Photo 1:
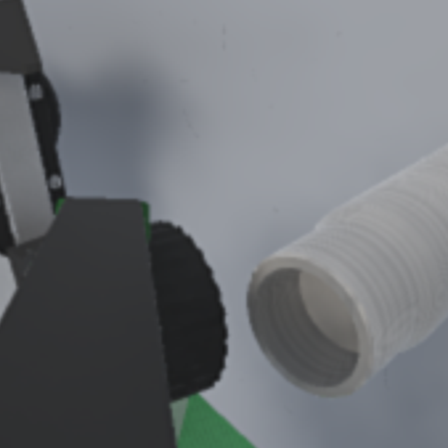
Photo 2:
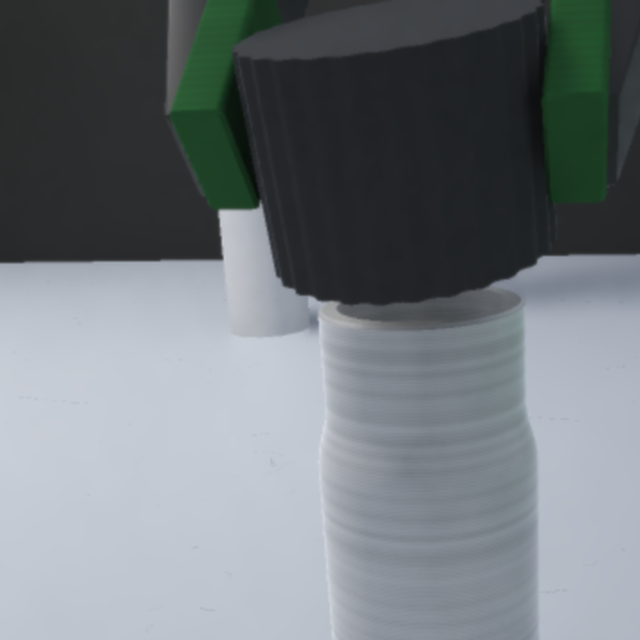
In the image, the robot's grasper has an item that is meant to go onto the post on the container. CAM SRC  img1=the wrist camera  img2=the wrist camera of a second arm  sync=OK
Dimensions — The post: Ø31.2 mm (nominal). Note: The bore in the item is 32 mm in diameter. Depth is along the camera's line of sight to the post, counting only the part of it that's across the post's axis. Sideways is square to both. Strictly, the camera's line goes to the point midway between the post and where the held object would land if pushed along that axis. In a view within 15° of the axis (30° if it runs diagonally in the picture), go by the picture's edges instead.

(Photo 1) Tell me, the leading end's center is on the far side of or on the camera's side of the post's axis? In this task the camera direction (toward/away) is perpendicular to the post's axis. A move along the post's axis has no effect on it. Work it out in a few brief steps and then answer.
Photo 1: leading end at (178, 306), post at (304, 329)
Photo 2: leading end at (414, 247), post at (420, 302)
Let g be the gap along the axis, d the offset away from photo 1's camera, and s the offset downward in photo 1
s ≈ -16.8 mm
In photo 1 it looks 18.0 mm out along the axis: 0.75 g + 0.66 d + 0.06 s = 18.0
In photo 2 it looks 7.0 mm out along the axis: 0.98 g - 0.14 d + 0.14 s = 7.0
Solving: g = 11.7 mm, d = 15.4 mm
Answer: Far side
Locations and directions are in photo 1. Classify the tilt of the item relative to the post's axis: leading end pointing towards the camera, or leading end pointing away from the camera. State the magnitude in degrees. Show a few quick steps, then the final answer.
Leading end at (178, 306)
10 mm back along its center line: (134, 319)
If it were straight, that would be at (139, 327)
The difference has a component of 2.0 px away from the camera
At about 2.5 px/mm, that's 2.0 / 2.5 = 0.8 mm
Its tail end leans asin(0.8 / 10) = 5° that way, so its leading end points towards the camera
Answer: Towards, 5°
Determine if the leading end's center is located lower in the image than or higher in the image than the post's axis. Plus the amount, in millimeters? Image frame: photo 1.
Higher, 16.8 mm
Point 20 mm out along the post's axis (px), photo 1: (232, 379)
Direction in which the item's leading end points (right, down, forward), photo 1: [0.88, -0.19, 0.43]
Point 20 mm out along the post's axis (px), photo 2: (414, 166)
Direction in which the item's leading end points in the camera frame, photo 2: [0.15, 0.86, 0.49]
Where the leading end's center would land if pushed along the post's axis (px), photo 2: (418, 338)
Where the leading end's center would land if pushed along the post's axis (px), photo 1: (219, 284)
